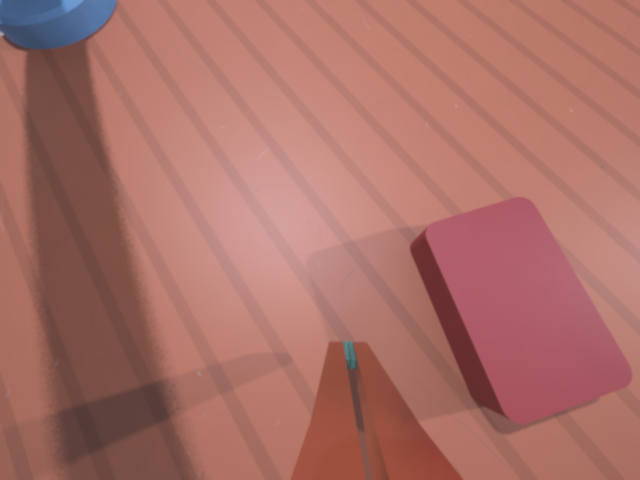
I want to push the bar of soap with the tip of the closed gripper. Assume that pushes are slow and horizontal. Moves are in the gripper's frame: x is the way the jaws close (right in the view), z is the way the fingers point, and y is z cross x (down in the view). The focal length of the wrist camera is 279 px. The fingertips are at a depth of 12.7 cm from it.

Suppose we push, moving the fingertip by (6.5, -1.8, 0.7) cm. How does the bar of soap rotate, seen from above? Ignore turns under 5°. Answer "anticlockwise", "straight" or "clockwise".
straight
